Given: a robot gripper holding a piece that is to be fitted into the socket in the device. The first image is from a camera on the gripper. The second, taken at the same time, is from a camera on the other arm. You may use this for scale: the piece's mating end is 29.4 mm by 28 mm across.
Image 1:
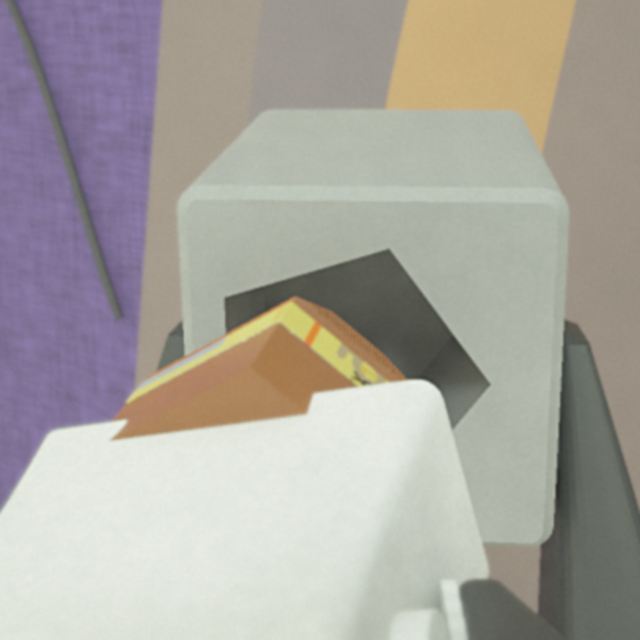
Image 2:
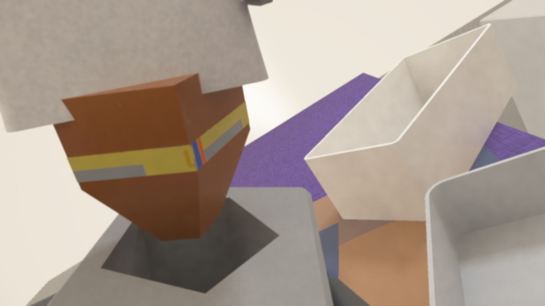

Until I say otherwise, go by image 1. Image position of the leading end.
(330, 362)
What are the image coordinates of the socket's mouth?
(343, 380)
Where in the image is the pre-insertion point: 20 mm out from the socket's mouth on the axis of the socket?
(326, 467)
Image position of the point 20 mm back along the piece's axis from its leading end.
(281, 461)
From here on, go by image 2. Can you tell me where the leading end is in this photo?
(188, 222)
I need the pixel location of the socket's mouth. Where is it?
(192, 235)
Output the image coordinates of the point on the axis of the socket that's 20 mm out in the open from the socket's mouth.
(183, 135)
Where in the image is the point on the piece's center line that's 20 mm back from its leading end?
(160, 129)
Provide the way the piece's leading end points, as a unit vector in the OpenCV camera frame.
[0.14, 0.89, 0.44]
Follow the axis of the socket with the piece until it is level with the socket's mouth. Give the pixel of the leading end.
(188, 227)
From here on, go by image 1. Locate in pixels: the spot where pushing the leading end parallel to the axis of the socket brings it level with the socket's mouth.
(331, 358)
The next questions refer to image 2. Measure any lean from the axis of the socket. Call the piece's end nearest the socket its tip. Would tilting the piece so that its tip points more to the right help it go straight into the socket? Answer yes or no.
no
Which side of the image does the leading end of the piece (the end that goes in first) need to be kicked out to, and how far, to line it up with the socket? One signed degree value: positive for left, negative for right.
9°
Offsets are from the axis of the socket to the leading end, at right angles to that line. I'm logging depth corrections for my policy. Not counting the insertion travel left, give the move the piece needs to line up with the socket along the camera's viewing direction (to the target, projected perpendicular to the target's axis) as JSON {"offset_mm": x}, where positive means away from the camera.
{"offset_mm": -3}
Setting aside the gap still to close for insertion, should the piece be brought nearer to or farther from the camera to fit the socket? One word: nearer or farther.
nearer
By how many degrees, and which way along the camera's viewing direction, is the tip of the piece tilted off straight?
3° away from the camera
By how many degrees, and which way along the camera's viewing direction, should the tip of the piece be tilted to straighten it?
3° toward the camera
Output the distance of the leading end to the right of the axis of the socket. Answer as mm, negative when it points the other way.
-1
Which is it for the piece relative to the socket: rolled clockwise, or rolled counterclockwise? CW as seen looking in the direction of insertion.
Counterclockwise
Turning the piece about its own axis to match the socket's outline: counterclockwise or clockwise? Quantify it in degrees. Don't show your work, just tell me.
14° clockwise
